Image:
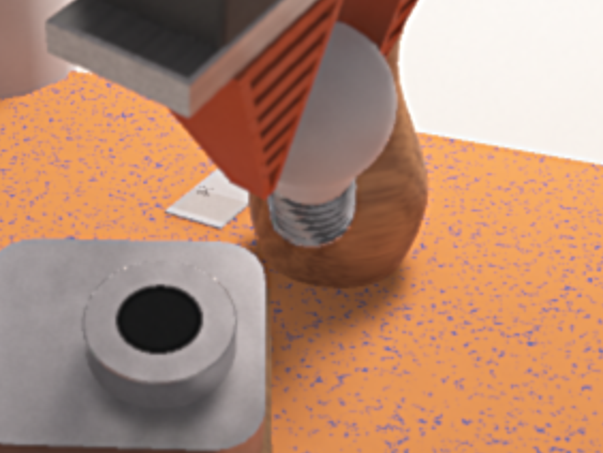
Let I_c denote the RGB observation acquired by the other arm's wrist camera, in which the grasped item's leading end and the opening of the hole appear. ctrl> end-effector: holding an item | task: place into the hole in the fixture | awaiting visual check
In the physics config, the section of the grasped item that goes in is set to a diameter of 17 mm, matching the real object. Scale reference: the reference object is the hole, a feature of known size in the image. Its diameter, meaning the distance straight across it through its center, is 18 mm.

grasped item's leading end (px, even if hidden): (311, 213)
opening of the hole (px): (159, 318)
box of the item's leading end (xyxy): [273, 181, 350, 246]
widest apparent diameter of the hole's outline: 88 px
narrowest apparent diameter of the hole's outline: 70 px
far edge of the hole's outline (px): (162, 284)
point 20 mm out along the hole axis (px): (156, 256)
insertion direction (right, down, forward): [0.05, 0.64, 0.77]
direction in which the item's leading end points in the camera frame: [0.14, 0.50, 0.86]
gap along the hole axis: 16.2 mm
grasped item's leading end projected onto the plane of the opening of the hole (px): (306, 264)
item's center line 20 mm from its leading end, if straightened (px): (318, 142)
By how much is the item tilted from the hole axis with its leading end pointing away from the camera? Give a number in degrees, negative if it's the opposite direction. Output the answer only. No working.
9.8
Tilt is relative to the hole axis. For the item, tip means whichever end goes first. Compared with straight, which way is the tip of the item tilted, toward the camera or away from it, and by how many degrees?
Away from the camera, 9.8°
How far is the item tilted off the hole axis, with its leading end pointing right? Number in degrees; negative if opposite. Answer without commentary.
4.4
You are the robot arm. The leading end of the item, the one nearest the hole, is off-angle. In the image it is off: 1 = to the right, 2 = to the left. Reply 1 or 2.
1
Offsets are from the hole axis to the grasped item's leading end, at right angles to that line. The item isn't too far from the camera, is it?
Yes, it is.
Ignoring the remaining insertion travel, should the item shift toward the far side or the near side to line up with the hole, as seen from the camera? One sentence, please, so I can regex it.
It should shift toward the near side.
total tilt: 10.7 degrees
